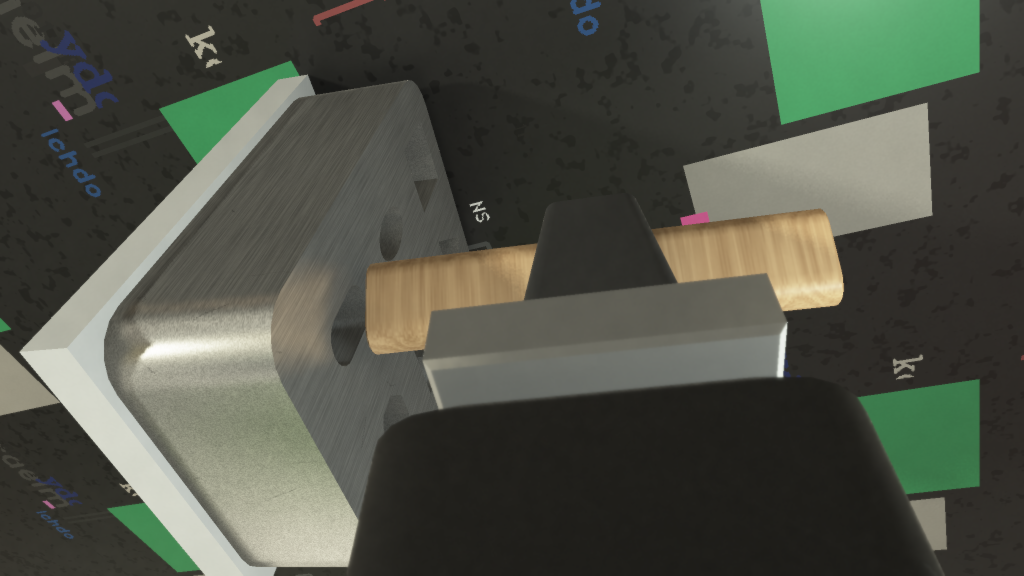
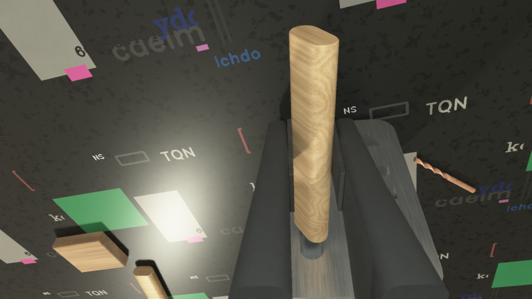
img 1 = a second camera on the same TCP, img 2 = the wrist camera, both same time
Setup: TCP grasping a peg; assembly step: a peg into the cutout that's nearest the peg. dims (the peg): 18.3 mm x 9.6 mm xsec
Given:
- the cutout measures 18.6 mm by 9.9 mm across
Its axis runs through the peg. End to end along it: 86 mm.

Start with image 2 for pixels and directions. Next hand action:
Swing the peg's rear end 2 deg to the left and 6 deg toward the viewer, pivoting on its leading end. Roll it 31 deg clockwise, as seen from its rear end. Shift the peg 4.2 mm toward the viewer. Then guide it straight in.
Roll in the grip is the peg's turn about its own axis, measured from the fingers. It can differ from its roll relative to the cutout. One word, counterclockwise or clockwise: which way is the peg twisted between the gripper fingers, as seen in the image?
counterclockwise
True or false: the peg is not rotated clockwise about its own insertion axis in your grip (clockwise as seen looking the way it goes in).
True
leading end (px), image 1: [373, 308]
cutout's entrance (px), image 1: [350, 324]
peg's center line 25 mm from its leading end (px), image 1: [498, 294]
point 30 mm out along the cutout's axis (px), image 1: [501, 312]
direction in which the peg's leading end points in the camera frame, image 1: [-0.99, 0.11, 0.13]
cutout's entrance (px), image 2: [311, 240]
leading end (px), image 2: [310, 227]
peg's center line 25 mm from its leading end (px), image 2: [311, 185]
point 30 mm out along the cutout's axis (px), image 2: [309, 195]
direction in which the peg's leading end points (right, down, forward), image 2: [0.06, 0.79, 0.61]
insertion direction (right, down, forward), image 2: [0.11, 0.72, 0.68]
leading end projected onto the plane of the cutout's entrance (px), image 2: [310, 232]
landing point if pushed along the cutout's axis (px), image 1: [356, 310]
